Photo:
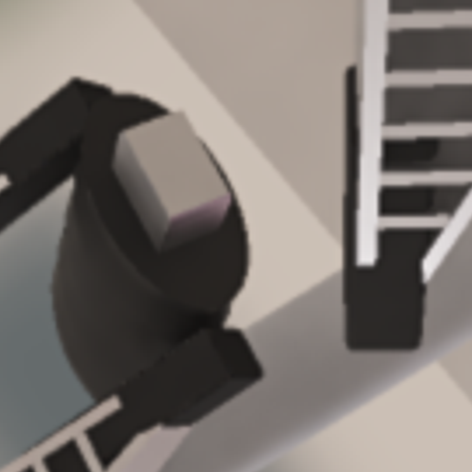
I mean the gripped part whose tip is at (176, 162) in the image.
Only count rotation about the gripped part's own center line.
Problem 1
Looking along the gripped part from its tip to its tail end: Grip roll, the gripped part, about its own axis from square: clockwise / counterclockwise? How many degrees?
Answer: counterclockwise, 0.6 degrees
